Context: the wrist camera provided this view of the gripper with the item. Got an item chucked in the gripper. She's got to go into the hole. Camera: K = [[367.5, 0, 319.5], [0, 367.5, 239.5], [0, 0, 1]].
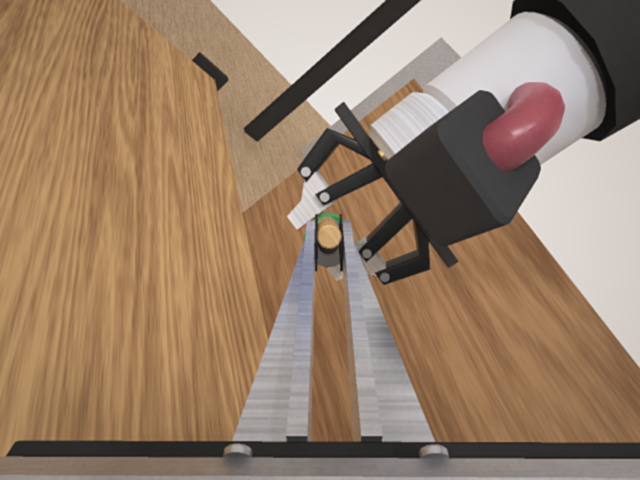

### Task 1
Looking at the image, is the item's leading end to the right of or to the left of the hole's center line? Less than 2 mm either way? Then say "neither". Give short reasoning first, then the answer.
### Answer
Tip at (327, 226), hole at (328, 244)
Gap along the axis ≈ 0.2 mm
Pushed straight in, it lands at (327, 226)
Its miss has a component of 0.8 px to the left
Scale that way ≈ 2.27 px/mm
Offset = 0.8 / 2.27 = 0.4 mm
Answer: neither
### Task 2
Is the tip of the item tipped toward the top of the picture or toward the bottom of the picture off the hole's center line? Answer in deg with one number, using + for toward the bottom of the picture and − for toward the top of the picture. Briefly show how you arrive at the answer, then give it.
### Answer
Tip at (327, 226)
30 mm back along its center line: (329, 236)
If it were straight, that would be at (328, 234)
The difference has a component of 1.7 px toward the bottom of the picture
At about 2.78 px/mm, that's 1.7 / 2.78 = 0.6 mm
Its tail end leans asin(0.6 / 30) = 1° that way, so its tip points toward the top of the picture
Answer: -1
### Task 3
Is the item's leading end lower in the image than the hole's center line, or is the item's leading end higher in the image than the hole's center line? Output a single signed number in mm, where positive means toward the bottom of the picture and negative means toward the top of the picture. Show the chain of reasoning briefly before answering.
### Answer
Tip at (327, 226), hole at (328, 244)
Gap along the axis ≈ 0.2 mm
Pushed straight in, it lands at (327, 226)
Its miss has a component of 18.2 px toward the top of the picture
Scale that way ≈ 2.25 px/mm
Offset = 18.2 / 2.25 = 8.1 mm
Answer: -8.1
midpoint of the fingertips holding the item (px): (328, 228)
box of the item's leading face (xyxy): [319, 218, 336, 234]
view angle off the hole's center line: 9°
